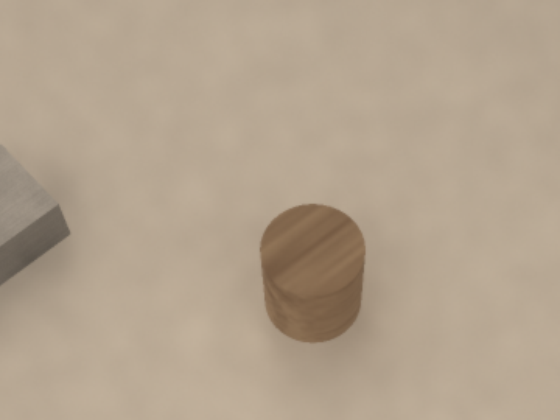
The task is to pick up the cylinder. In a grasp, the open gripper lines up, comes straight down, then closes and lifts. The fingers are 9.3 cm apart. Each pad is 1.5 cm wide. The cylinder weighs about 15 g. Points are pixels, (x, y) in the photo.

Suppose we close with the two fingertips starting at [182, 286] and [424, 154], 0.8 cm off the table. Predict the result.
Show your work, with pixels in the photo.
Way in: clear.
The fingers overlap it by 2.4 cm from their tips.
They only catch its edge, so the first finger pushes it aside.
Answer: A finger catches its edge, and pushes it aside.
